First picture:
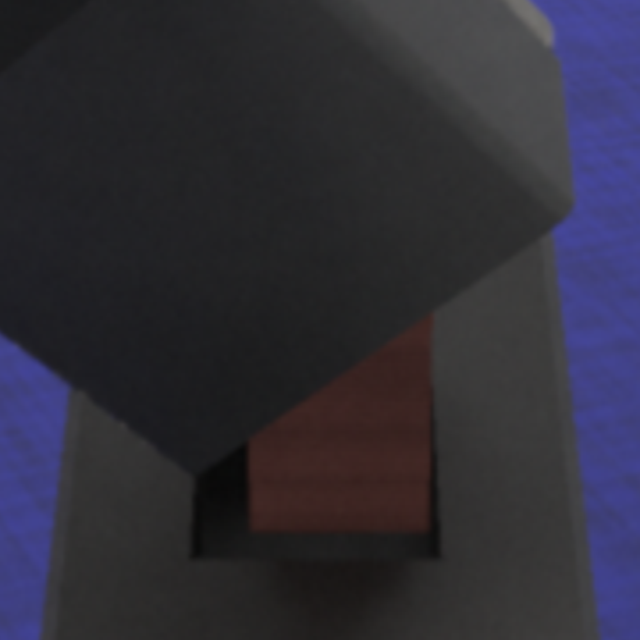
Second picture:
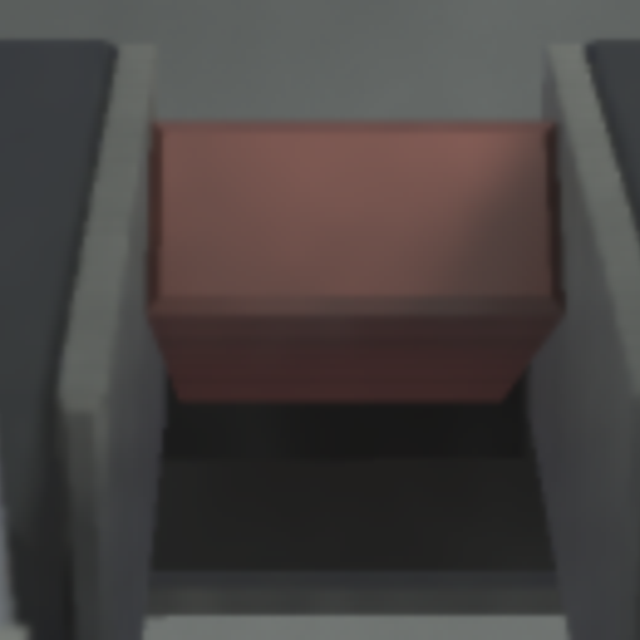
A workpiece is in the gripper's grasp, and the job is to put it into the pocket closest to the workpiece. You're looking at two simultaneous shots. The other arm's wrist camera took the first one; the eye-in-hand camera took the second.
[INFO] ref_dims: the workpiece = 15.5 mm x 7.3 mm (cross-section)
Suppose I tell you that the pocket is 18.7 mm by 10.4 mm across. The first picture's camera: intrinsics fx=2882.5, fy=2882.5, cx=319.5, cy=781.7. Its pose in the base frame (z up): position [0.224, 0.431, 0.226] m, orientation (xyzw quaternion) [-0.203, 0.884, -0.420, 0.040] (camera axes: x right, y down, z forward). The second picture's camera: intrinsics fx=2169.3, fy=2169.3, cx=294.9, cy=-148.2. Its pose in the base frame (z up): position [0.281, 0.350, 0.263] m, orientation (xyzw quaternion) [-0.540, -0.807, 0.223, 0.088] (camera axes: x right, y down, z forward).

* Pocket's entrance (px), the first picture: [315, 431]
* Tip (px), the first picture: [338, 423]
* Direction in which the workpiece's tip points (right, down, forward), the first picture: [0.01, 0.69, 0.72]
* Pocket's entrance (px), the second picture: [331, 350]
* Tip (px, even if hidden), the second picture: [339, 327]
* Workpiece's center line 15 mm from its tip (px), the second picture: [346, 274]
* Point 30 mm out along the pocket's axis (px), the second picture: [277, 227]
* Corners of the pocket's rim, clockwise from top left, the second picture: [147, 248], [516, 242], [524, 457], [141, 460]
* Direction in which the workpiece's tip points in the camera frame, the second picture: [0.00, 0.36, 0.93]
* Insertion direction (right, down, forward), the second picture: [0.08, 0.36, 0.93]
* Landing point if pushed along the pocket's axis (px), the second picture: [340, 329]
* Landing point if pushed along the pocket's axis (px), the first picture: [338, 437]
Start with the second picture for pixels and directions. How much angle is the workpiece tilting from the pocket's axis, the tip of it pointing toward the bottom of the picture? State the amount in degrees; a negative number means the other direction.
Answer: -1
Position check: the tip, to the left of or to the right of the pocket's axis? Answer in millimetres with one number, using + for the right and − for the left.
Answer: +0.5
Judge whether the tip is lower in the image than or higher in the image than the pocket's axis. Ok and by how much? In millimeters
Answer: 1.0 mm higher
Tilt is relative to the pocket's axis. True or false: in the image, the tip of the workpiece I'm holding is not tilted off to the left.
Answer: False
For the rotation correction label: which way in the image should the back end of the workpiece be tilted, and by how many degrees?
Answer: Left, 5°
